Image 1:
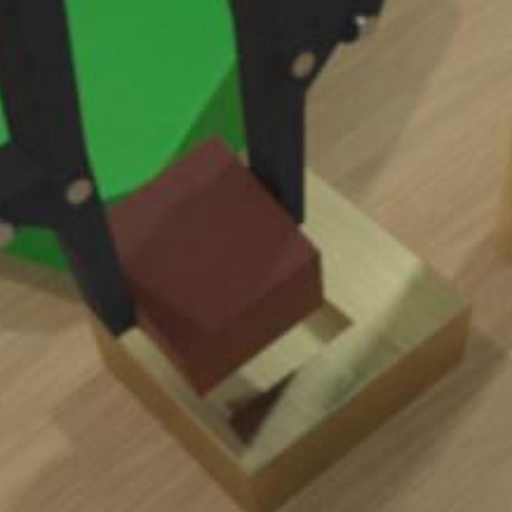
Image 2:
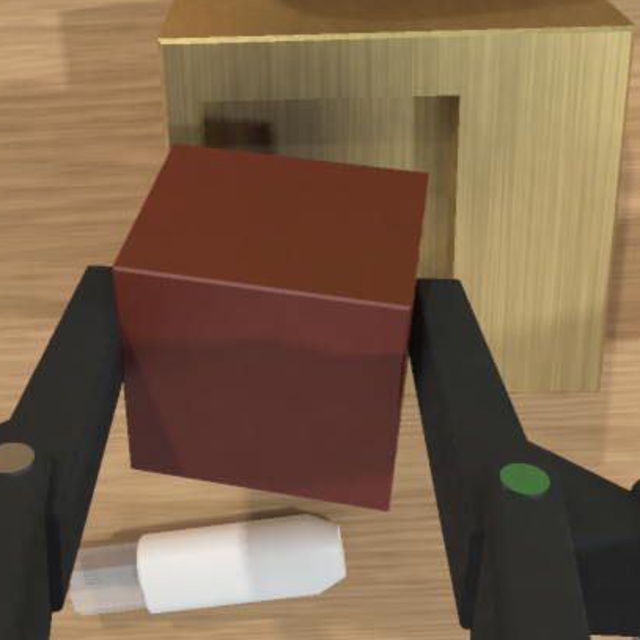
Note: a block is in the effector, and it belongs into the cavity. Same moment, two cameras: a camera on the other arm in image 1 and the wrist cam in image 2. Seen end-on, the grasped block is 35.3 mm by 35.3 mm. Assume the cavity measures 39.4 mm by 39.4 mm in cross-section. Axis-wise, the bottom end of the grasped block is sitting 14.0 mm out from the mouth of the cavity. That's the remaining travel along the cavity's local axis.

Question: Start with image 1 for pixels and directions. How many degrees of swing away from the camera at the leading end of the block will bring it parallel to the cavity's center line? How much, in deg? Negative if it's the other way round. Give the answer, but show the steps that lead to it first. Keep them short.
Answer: If it were straight, the block would be seen about 38° from end-on
It's seen about 24° from end-on
Its rear end leans 38 - 24 = 14° towards the camera, so its leading end points away from the camera
Answer: -14
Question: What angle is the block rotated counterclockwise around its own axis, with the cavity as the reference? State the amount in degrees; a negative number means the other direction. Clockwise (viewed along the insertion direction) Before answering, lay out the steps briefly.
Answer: Across its leading end, its midline runs from (153, 341) to (276, 249)
Matched to the cavity, that would run from (156, 345) to (273, 246)
So it's rolled about 4° clockwise
Answer: -4
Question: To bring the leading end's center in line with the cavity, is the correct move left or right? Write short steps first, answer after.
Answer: Leading end at (215, 295), cavity at (239, 319)
Gap along the axis ≈ 14.0 mm
Pushed straight in, it lands at (221, 331)
Its miss has a component of 19.2 px left
Scale that way ≈ 4.19 px/mm
Offset = 19.2 / 4.19 = 4.6 mm
Answer: Right
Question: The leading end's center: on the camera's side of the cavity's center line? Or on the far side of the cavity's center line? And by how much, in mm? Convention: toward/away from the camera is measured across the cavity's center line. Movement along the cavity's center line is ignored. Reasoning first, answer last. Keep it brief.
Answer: Image 1: leading end at (215, 295), cavity at (239, 319)
Image 2: leading end at (296, 258), cavity at (329, 217)
Let g be the gap along the axis, d the offset away from image 1's camera, and s the offset to the right in image 1
s ≈ -4.6 mm
In image 1 it looks 6.2 mm out along the axis: 0.6 g + 0.8 d + 0.01 s = 6.2
In image 2 it looks 5.6 mm out along the axis: 0.43 g - 0.74 d + 0.52 s = 5.6
Solving: g = 14.0 mm, d = -2.7 mm
Answer: 2.7 mm to the camera's side
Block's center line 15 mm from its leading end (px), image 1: (206, 267)
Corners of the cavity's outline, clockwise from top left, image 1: (124, 316), (249, 230), (355, 323), (227, 419)
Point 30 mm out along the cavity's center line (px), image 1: (227, 236)
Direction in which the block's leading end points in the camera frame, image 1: [0.07, 0.27, 0.96]
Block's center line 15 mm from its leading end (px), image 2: (277, 326)
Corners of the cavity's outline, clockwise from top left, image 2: (198, 101), (459, 95), (451, 323), (212, 328)
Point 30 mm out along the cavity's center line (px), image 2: (337, 313)
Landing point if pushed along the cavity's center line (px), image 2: (296, 217)
